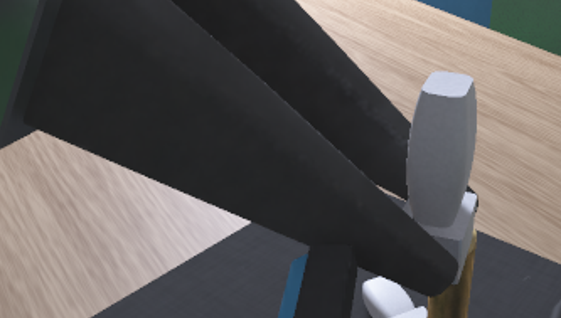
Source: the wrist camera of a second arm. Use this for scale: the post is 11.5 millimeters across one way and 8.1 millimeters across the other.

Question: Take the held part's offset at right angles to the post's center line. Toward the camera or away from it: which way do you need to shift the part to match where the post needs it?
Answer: Away
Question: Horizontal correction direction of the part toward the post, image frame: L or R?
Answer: R
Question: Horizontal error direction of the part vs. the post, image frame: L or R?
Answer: L
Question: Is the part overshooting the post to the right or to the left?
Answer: left
